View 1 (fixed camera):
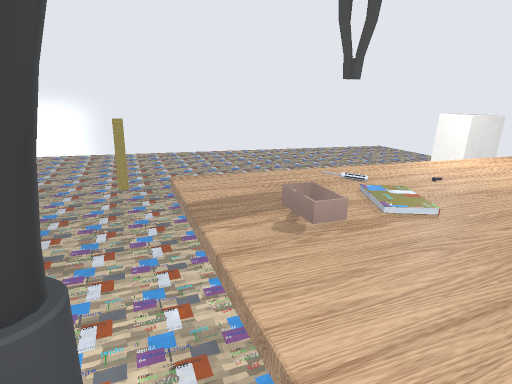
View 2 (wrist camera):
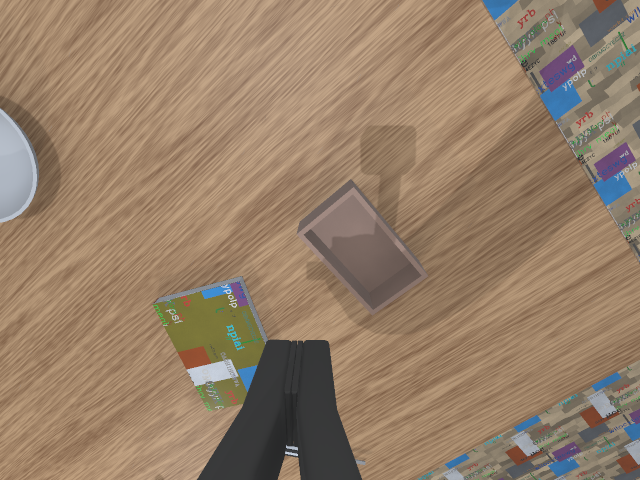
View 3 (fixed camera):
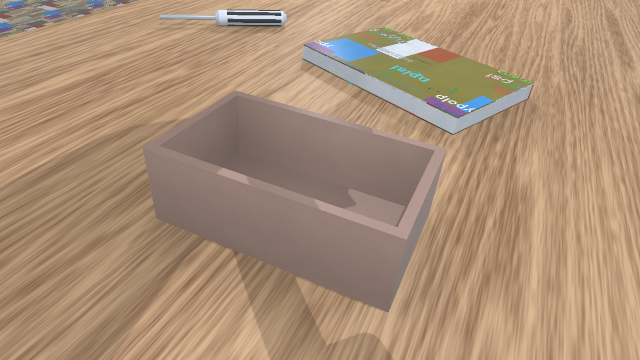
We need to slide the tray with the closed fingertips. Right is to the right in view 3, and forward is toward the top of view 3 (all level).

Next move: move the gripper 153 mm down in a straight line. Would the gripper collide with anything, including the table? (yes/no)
no
